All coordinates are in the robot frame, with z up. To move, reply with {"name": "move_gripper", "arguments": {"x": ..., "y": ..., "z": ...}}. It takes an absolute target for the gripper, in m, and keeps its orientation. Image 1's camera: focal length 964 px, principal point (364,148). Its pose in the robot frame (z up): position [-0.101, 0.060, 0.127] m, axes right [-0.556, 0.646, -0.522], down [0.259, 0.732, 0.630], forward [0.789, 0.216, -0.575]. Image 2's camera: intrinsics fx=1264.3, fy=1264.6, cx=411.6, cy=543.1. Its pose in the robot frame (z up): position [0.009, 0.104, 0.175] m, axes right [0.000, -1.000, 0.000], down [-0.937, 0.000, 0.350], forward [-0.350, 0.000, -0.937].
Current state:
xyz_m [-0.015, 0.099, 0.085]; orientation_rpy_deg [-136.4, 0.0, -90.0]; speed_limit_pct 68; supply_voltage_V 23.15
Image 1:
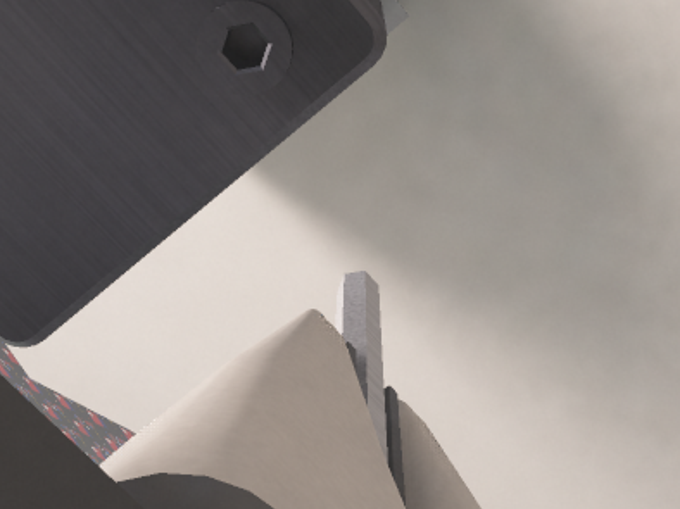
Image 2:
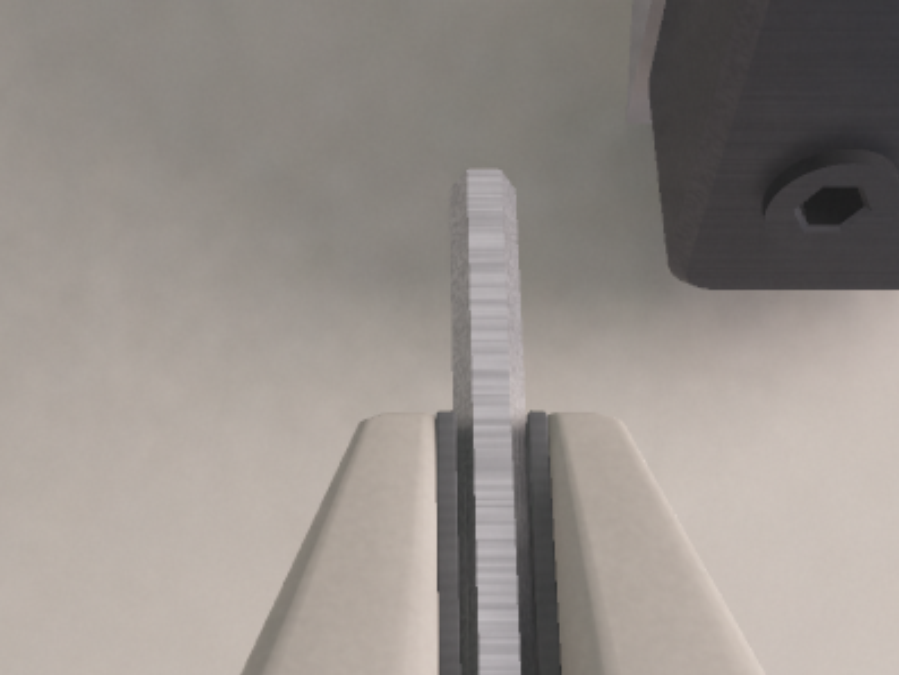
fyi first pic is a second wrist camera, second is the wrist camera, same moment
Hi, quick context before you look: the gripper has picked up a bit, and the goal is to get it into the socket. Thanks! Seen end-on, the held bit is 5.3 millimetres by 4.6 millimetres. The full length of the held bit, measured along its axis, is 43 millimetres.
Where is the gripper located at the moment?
[-0.015, 0.099, 0.085]

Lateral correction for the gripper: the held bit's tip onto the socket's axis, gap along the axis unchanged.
{"name": "move_gripper", "arguments": {"x": -0.021, "y": 0.067, "z": 0.079}}
